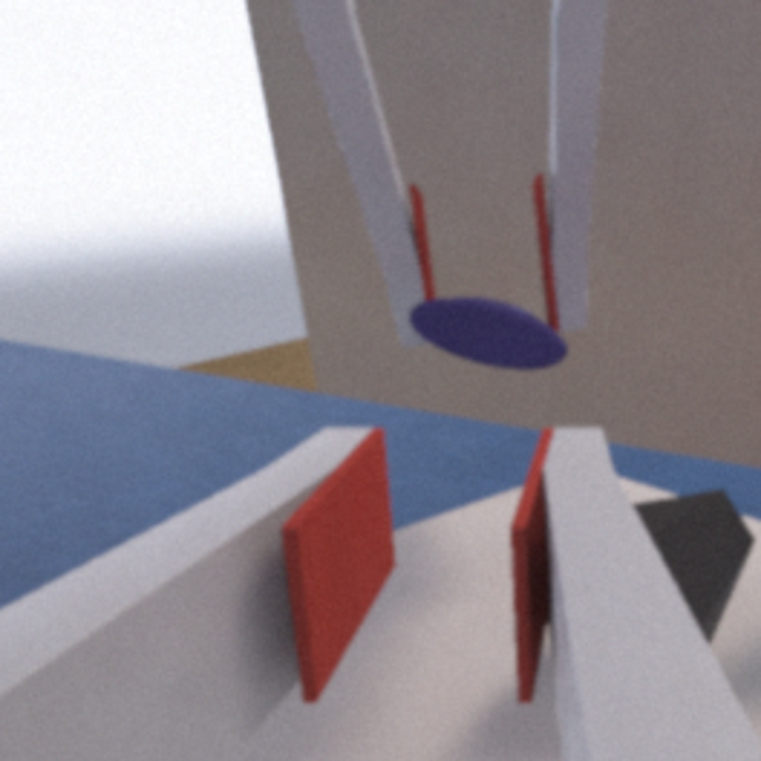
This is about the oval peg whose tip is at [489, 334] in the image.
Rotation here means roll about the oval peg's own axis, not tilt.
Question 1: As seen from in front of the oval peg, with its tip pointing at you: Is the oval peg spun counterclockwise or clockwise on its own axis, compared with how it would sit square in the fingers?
clockwise
